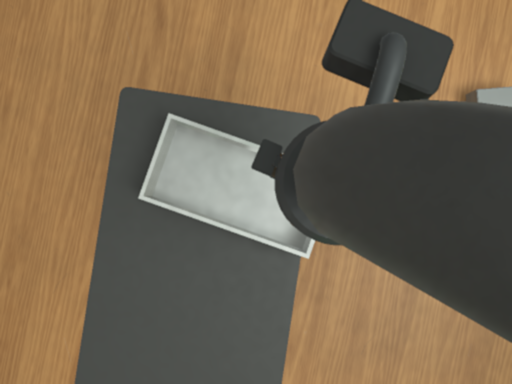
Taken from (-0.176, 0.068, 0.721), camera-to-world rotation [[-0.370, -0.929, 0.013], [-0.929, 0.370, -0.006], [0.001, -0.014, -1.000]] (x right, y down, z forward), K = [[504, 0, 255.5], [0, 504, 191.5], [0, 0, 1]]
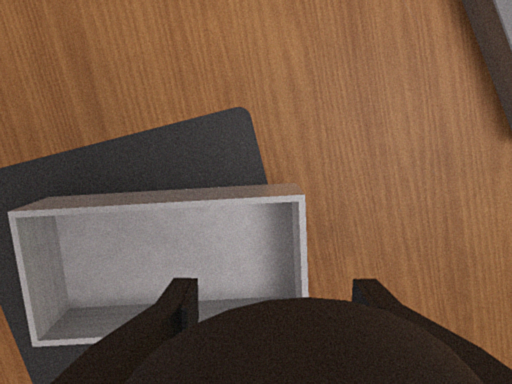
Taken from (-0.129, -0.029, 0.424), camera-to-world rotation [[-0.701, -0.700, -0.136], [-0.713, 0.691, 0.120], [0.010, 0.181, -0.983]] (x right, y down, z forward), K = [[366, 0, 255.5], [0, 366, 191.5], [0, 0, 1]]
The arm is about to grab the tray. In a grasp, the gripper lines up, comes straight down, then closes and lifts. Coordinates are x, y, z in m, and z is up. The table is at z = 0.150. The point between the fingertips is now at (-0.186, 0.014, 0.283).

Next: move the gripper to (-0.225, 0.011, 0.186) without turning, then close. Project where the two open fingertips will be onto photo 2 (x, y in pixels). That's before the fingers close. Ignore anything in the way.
(263, 266) and (354, 266)

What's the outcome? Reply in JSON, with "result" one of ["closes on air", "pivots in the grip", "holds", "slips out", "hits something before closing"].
{"result": "holds"}

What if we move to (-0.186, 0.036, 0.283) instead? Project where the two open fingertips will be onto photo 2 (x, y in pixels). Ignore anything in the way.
(162, 332) and (312, 332)

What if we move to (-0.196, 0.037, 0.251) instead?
(191, 310) and (314, 311)
